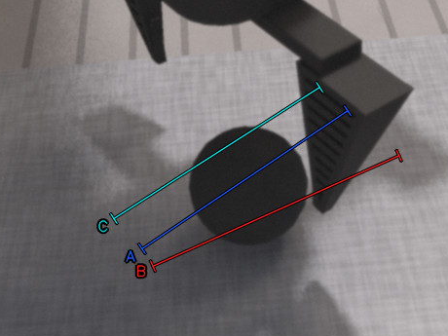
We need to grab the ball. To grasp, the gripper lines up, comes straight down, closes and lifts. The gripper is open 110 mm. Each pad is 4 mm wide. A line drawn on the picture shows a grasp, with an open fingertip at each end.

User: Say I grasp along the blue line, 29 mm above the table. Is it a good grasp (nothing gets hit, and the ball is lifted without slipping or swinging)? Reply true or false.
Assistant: true
